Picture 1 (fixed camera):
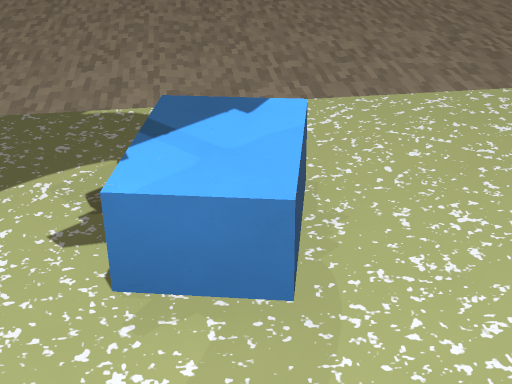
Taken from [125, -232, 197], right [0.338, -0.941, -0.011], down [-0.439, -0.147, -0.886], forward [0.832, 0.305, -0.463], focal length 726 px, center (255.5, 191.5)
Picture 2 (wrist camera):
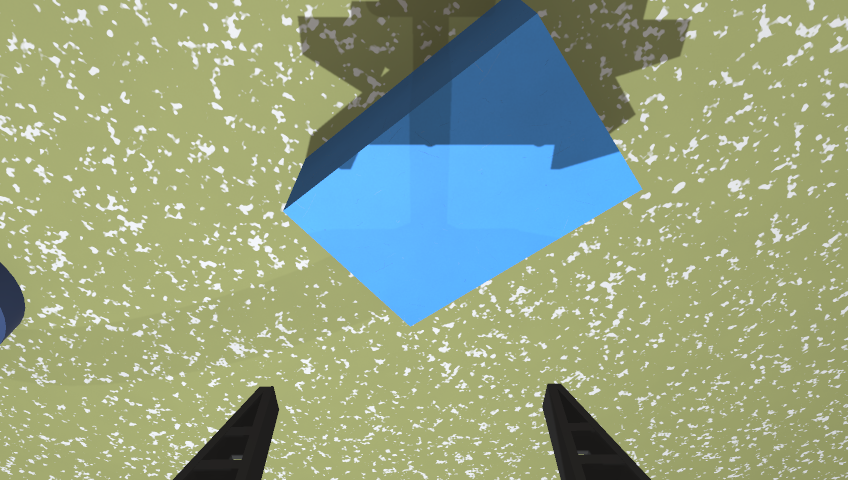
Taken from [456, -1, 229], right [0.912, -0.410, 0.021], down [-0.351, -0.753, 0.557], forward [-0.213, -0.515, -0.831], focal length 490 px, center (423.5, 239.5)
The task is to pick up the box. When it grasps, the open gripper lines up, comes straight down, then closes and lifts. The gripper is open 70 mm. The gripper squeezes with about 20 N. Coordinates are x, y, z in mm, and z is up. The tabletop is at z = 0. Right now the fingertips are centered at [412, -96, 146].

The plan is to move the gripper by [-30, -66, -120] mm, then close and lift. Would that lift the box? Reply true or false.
false

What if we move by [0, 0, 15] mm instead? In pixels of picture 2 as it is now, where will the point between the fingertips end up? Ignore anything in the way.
[411, 449]

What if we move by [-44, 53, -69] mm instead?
[228, 174]

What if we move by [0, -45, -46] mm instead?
[460, 366]

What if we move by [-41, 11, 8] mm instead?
[246, 442]

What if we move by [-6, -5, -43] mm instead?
[400, 307]

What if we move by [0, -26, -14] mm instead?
[446, 408]

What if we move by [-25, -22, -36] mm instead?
[374, 369]
